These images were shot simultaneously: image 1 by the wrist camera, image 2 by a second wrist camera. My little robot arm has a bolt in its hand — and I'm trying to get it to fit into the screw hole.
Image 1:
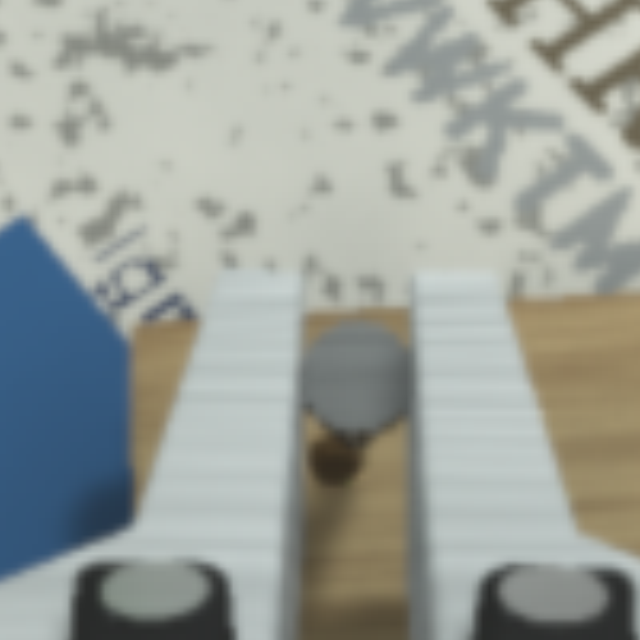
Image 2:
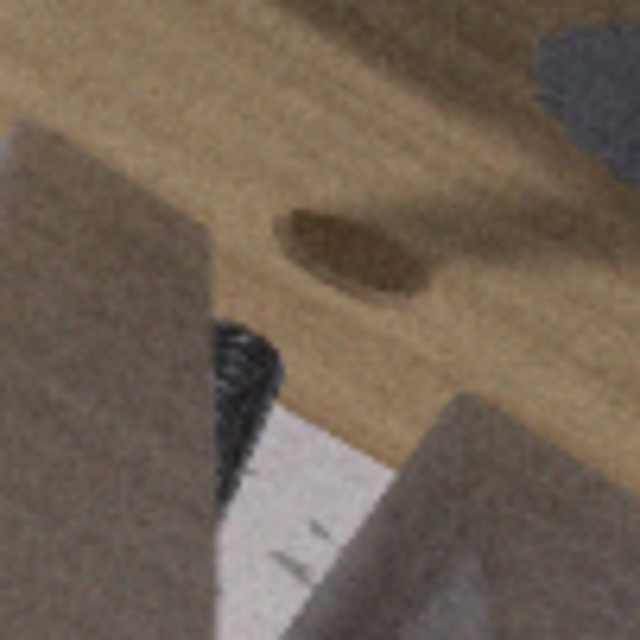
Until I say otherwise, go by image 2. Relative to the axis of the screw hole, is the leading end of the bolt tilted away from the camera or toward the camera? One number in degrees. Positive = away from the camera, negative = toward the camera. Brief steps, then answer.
If it were straight, the bolt would be seen about 70° from end-on
It's seen about 57° from end-on
Its tail end leans 70 - 57 = 13° toward the camera, so its leading end points away from the camera
Answer: 13
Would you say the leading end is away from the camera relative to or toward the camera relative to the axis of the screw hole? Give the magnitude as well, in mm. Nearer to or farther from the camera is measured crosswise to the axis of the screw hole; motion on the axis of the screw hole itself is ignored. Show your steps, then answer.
Image 2: leading end at (233, 352), screw hole at (355, 262)
Image 1: leading end at (357, 429), screw hole at (334, 459)
Let g be the gap along the axis, d the offset away from image 2's camera, and s the offset to the right in image 2
s ≈ -1.7 mm
In image 2 it looks 3.4 mm out along the axis: 0.93 g + 0.38 d = 3.4
In image 1 it looks 2.0 mm out along the axis: 0.4 g + 0.9 d - 0.16 s = 2.0
Solving: g = 3.5 mm, d = 0.4 mm
Answer: Away, 0.4 mm
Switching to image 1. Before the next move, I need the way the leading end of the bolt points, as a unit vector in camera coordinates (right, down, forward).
[0.00, 0.21, 0.98]
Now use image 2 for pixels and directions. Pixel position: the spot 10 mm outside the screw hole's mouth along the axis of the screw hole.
(186, 603)
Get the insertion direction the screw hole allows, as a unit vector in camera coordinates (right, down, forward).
[0.44, -0.80, 0.40]
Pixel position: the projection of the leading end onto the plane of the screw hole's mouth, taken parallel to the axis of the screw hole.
(291, 236)
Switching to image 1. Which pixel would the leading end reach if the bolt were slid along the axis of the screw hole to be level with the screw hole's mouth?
(357, 449)
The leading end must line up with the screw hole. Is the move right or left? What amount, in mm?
Left, 1.6 mm
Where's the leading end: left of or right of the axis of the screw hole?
Right
